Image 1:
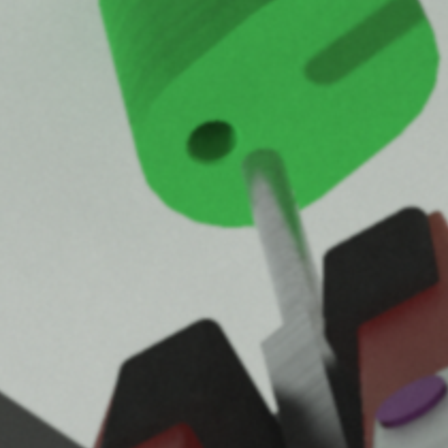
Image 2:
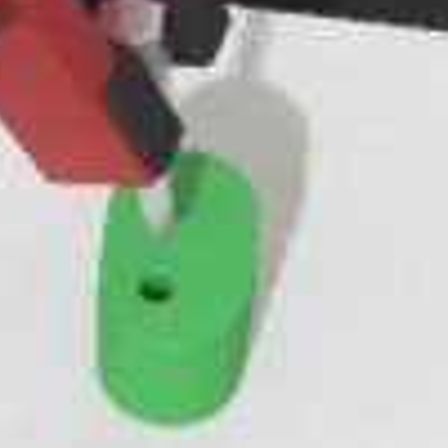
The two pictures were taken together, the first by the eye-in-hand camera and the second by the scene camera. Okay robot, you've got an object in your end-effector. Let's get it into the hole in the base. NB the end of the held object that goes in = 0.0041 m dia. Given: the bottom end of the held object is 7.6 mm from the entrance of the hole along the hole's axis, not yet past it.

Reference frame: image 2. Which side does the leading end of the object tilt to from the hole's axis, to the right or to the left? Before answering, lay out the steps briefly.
Leading end at x=161, y=233
50 mm back along its center line: x=127, y=17
If it were straight, that would be at x=172, y=34
The difference has a component of 45.1 px to the left
At about 7.88 px/mm, that's 45.1 / 7.88 = 5.7 mm
Its tail end leans asin(5.7 / 50) = 7° that way, so its leading end points to the right
So: right
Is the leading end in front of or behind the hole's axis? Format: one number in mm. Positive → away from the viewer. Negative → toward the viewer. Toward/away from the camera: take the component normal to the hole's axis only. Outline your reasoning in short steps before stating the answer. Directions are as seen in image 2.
Image 2: leading end at x=161, y=233, hole at x=155, y=286
Image 1: leading end at x=262, y=166, hole at x=213, y=142
Let g be the gap along the axis, d the offset away from image 2's camera, and s the offset to the right in image 2
s ≈ 0.4 mm
In image 2 it looks 7.3 mm out along the axis: 0.5 g + 0.87 d = 7.3
In image 1 it looks 3.4 mm out along the axis: 0.63 g - 0.41 d + 0.65 s = 3.4
Solving: g = 7.6 mm, d = 4.0 mm
So: 4.0
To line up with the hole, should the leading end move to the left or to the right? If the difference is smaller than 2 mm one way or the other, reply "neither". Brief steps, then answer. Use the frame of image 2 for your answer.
Leading end at x=161, y=233, hole at x=155, y=286
Gap along the axis ≈ 7.6 mm
Pushed straight in, it lands at x=159, y=261
Its miss has a component of 2.6 px to the right
Scale that way ≈ 7.2 px/mm
Offset = 2.6 / 7.2 = 0.4 mm
So: neither
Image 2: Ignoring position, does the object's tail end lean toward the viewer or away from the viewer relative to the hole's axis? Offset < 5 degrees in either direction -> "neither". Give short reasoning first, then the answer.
Leading end at x=161, y=233
50 mm back along its center line: x=127, y=17
If it were straight, that would be at x=172, y=34
The difference has a component of 15.3 px away from the viewer
At about 6.59 px/mm, that's 15.3 / 6.59 = 2.3 mm
Its tail end leans asin(2.3 / 50) = 3° that way, so its leading end points toward the viewer
So: neither
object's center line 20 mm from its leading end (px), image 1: x=299, y=294
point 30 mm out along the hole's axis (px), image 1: x=280, y=362
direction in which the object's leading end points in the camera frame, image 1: [-0.14, -0.45, 0.88]
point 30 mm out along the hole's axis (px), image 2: x=161, y=174
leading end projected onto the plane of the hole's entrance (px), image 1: x=246, y=116
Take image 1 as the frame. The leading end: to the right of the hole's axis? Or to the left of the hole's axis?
right
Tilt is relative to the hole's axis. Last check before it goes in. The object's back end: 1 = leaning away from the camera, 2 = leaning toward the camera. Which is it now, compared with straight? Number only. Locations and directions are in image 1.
2
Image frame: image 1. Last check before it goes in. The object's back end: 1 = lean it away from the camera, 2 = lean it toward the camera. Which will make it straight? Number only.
1
